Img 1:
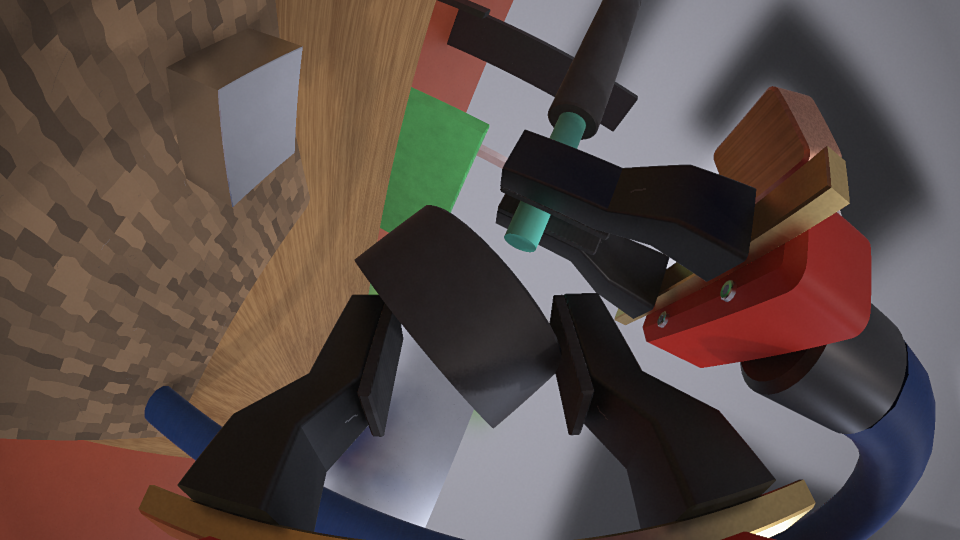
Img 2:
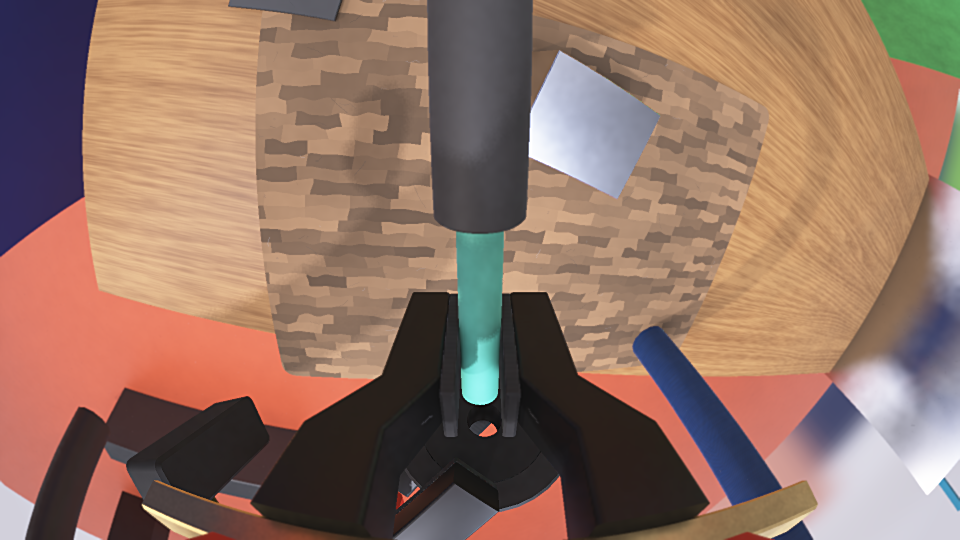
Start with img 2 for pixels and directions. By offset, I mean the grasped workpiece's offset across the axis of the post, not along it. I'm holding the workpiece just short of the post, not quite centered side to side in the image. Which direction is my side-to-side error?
Rightward.
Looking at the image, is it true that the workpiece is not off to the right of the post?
No
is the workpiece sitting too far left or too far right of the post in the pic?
too far right
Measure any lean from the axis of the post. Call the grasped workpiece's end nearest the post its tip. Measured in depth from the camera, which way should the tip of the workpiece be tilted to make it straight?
Away from the camera
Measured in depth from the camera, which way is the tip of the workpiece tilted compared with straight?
Toward the camera
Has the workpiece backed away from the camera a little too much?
Yes
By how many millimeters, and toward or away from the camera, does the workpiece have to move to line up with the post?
2 mm toward the camera.
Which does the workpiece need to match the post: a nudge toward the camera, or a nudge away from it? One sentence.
It needs a nudge toward the camera.
